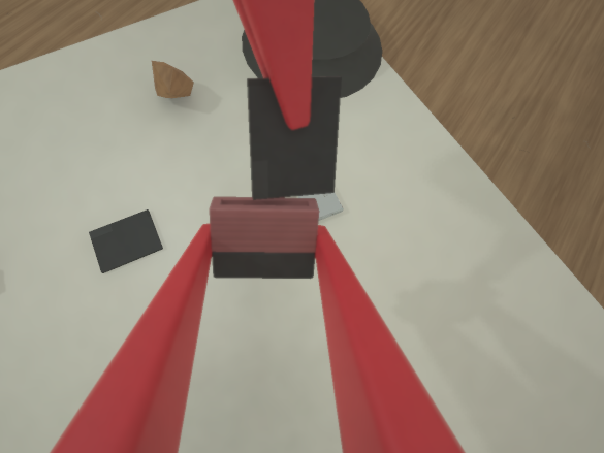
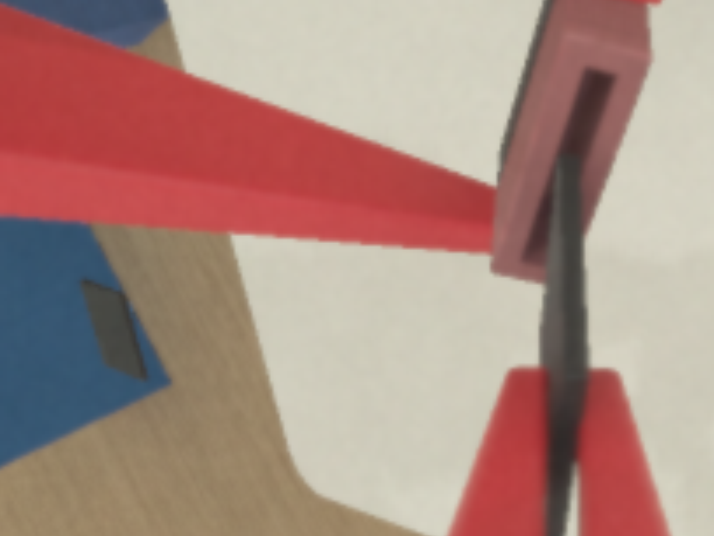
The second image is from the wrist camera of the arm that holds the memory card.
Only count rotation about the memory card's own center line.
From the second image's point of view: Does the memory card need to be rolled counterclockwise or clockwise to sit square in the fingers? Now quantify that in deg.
4.7 degrees counterclockwise

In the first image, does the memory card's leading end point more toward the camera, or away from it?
away

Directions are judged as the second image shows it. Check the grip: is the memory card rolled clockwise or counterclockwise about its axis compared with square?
clockwise

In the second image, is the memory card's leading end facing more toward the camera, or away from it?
away
